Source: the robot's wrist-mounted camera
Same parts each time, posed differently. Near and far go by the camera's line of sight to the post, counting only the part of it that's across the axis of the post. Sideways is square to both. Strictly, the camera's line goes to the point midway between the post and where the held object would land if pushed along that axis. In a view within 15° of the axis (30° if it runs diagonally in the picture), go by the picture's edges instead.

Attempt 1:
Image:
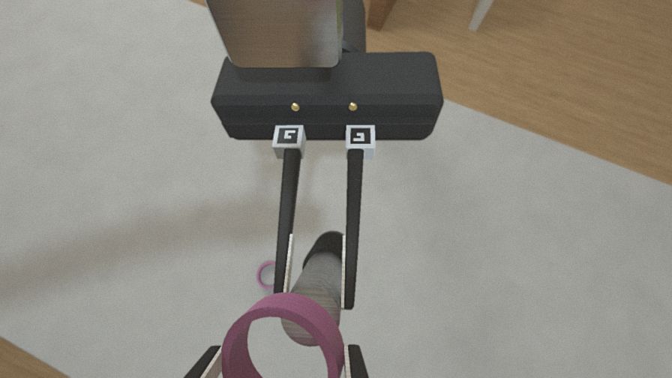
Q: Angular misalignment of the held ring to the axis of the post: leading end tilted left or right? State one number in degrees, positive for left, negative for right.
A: -7
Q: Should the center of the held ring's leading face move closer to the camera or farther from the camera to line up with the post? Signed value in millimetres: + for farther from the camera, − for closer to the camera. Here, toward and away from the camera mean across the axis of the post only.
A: -6.6
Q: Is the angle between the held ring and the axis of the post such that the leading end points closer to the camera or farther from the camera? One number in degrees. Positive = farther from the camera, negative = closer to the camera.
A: -3

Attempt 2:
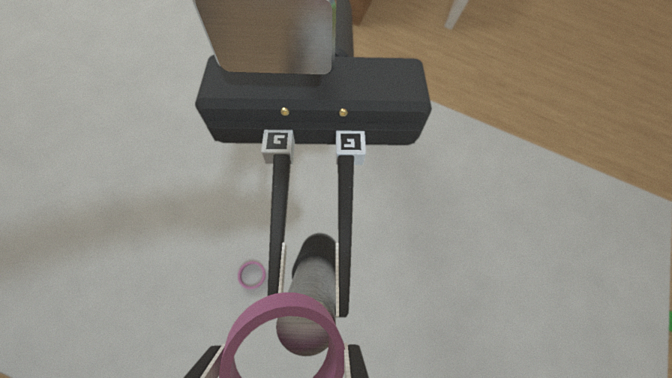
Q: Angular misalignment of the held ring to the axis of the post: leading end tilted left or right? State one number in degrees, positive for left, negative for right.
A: +13
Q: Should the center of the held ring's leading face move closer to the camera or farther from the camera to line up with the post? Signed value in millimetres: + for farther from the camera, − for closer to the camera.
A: -1.9
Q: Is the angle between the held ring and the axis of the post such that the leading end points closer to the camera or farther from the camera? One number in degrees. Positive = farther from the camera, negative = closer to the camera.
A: +5

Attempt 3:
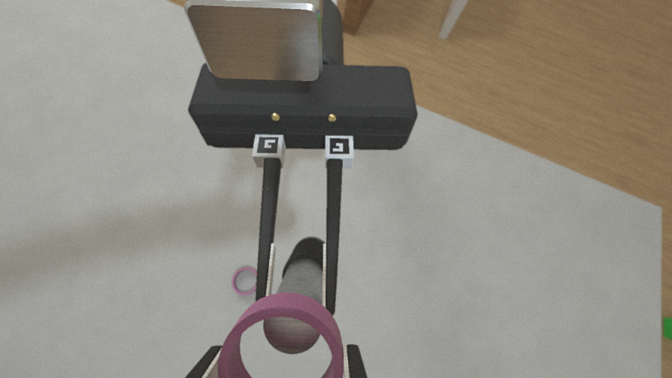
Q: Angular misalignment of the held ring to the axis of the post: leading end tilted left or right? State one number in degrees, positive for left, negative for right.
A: 0
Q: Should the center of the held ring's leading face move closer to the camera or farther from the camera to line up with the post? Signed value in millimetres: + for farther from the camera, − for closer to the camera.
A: 0.0
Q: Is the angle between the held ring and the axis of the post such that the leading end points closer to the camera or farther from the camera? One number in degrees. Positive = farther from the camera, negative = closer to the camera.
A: 0

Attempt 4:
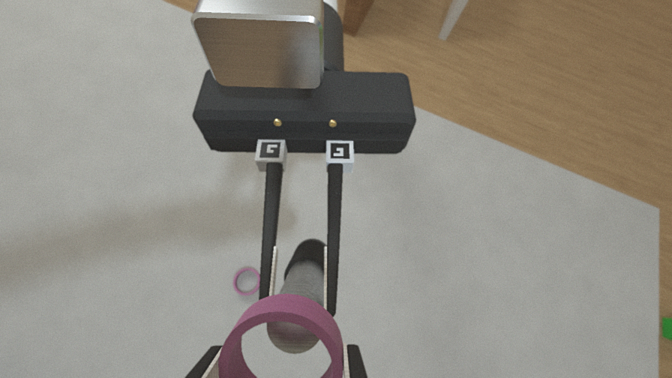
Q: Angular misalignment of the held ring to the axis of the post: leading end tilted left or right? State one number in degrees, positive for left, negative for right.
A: -1
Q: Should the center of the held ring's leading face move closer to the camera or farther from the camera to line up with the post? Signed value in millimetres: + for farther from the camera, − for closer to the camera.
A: +2.6
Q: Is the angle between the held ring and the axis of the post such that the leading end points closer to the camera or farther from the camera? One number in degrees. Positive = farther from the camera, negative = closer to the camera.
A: -5

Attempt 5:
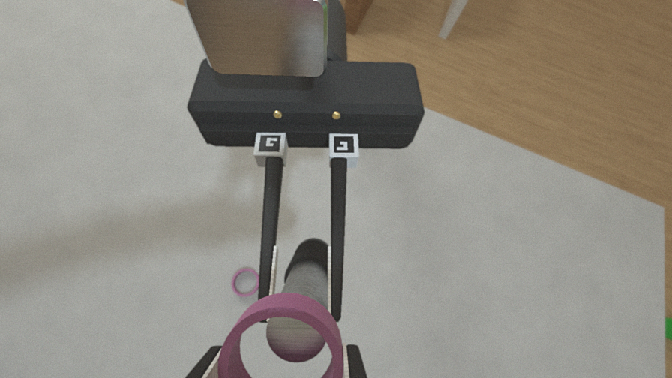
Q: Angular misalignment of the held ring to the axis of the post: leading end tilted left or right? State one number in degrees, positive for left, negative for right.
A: 0
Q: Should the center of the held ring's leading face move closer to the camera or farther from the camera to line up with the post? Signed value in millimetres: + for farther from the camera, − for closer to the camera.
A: -0.7
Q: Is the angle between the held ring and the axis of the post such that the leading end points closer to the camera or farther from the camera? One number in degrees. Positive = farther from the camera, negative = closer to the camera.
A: 0

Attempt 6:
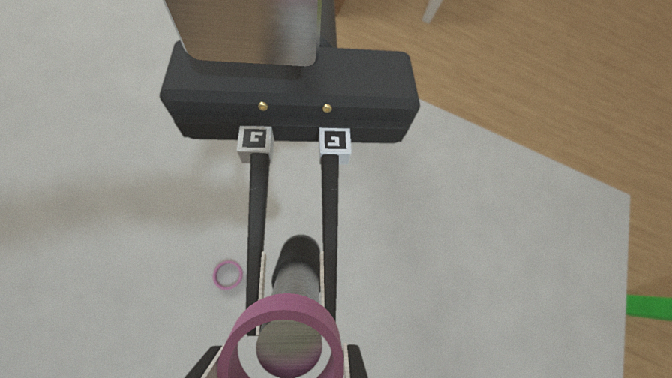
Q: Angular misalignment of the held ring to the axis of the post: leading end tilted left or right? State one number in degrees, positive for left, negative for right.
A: 0
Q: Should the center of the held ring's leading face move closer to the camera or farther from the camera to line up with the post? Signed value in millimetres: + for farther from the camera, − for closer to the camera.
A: +1.6
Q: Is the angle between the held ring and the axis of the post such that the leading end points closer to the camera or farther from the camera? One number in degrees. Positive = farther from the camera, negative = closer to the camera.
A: 0

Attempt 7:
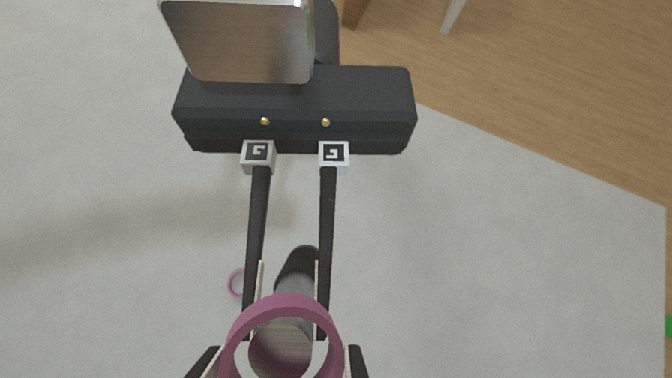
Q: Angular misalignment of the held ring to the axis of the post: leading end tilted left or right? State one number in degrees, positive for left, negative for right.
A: +11
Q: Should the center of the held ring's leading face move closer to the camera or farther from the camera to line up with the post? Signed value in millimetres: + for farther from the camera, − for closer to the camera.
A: +6.4
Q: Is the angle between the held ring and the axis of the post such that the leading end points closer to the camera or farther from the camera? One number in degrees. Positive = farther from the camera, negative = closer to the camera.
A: +4

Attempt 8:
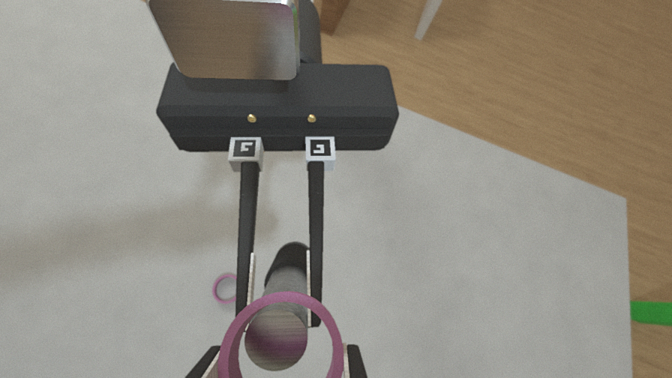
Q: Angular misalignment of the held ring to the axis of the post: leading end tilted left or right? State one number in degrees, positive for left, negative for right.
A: -5
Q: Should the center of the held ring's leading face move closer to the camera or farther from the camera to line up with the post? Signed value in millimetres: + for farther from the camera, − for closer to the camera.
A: +2.0
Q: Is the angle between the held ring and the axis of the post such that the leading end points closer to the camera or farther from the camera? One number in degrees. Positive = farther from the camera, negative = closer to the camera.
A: +19
